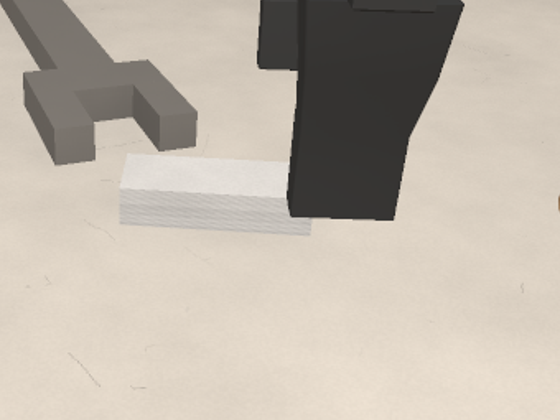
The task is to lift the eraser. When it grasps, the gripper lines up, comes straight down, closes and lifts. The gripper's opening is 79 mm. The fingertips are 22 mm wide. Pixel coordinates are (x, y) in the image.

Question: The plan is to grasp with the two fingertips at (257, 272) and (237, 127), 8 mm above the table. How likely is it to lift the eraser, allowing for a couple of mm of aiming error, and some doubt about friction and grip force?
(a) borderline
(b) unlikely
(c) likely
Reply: c
